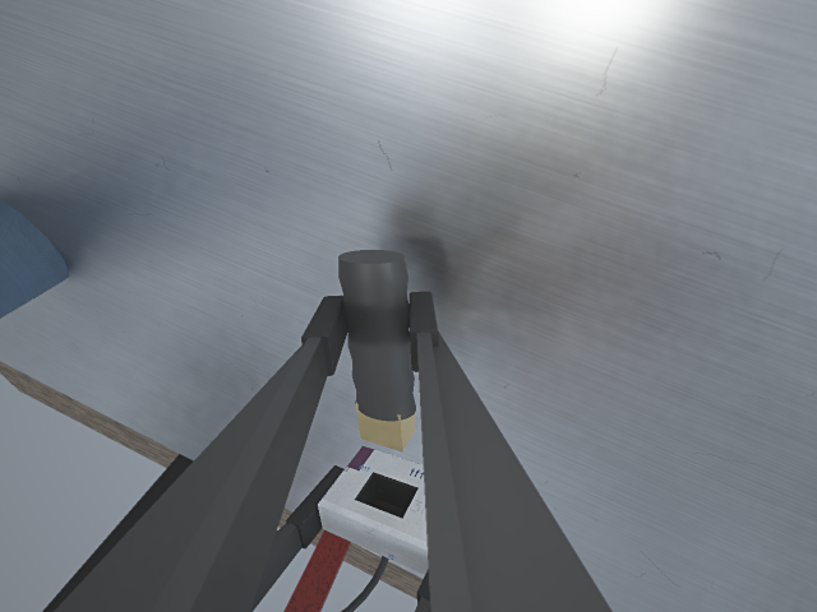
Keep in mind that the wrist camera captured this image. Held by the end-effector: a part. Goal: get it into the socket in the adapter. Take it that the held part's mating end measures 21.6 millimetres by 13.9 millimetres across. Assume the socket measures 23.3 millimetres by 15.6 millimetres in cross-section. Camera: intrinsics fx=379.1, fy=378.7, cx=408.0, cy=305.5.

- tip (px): (388, 435)
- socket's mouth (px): (386, 493)
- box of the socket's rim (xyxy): [357, 473, 416, 516]
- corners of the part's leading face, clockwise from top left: (376, 421), (414, 432), (402, 452), (362, 439)
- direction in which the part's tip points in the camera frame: [0.06, 0.92, 0.40]
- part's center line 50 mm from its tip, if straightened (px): (379, 341)
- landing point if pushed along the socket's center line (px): (392, 479)
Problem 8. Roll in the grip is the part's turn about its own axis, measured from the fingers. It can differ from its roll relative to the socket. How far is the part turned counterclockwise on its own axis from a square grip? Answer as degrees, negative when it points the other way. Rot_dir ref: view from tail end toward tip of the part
-25
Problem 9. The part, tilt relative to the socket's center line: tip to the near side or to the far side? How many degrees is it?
0 degrees
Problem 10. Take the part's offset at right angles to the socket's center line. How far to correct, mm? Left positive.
3.6 mm
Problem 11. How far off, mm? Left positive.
-3.6 mm
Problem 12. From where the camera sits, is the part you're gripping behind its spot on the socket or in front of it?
Behind
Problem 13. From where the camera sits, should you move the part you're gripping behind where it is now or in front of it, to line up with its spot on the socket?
In front
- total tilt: 0 degrees
